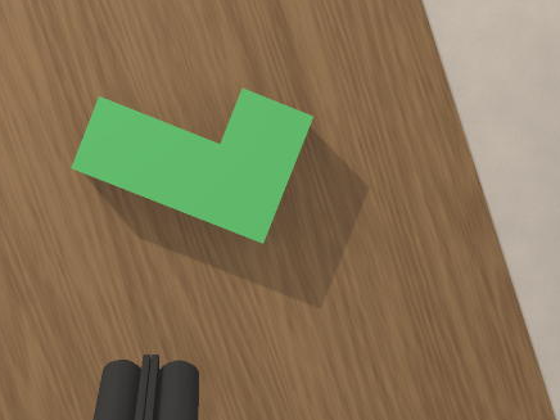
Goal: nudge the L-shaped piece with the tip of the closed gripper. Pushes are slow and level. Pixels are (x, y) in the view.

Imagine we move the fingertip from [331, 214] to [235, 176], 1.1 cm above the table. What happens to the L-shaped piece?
It slides along with almost no turn.
